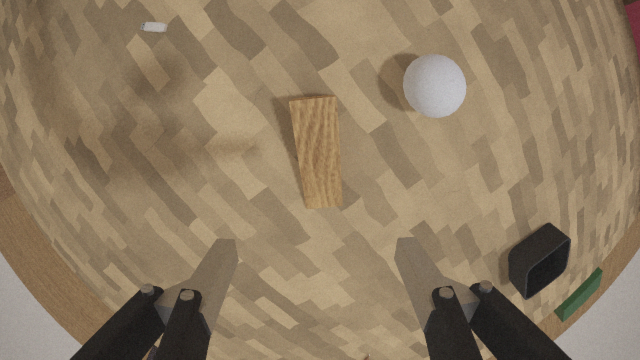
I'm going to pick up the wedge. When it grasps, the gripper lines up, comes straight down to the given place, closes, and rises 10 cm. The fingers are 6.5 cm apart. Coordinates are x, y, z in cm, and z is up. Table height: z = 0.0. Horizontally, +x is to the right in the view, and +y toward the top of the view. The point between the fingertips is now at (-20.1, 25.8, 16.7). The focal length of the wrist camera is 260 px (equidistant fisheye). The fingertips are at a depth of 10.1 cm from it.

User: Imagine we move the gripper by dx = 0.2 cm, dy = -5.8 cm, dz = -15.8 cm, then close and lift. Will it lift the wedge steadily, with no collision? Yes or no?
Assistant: No
